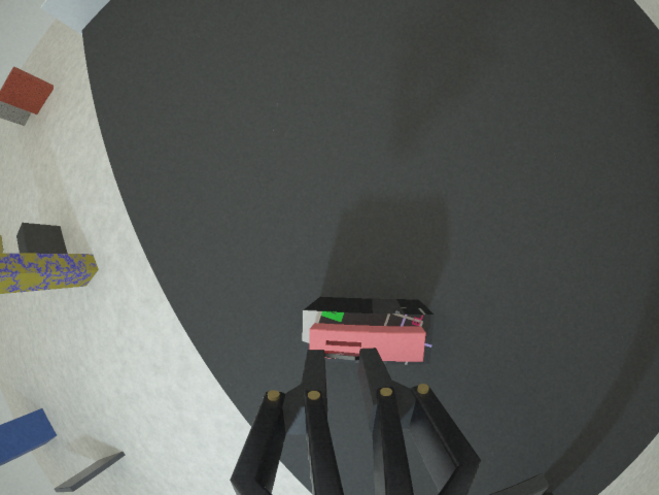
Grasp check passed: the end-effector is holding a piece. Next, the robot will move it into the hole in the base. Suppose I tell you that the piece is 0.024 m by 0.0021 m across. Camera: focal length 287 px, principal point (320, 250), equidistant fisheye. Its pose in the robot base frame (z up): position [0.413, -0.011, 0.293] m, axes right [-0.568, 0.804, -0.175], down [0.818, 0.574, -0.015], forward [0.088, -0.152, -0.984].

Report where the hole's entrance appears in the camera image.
(343, 343)

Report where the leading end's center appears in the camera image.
(349, 354)

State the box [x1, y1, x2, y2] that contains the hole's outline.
[325, 340, 361, 346]

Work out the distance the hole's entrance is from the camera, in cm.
20.9 cm

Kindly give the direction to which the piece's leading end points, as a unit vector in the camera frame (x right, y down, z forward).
[0.37, 0.31, 0.88]

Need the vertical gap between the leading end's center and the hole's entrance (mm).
37.2 mm

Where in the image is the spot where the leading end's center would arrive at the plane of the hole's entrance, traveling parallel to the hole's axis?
(353, 336)

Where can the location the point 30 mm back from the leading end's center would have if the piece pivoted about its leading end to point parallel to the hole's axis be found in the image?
(344, 374)

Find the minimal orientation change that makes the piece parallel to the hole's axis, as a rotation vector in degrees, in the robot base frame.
[-20, 7, 0]

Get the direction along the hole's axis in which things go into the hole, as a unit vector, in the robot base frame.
[0.00, 0.00, -1.00]

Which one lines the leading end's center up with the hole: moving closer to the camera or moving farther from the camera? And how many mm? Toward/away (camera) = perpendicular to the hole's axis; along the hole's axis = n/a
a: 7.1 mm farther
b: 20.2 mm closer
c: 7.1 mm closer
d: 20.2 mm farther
a

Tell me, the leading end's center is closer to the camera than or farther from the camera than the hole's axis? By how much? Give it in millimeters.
Closer, 7.1 mm

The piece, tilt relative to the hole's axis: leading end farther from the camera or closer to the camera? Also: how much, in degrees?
Farther, 14 degrees

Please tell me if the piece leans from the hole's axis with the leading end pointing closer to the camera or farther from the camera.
Farther

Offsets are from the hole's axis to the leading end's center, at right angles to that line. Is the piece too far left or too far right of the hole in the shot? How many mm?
Right, 5.6 mm

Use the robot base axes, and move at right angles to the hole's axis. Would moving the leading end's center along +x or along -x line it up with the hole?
+x
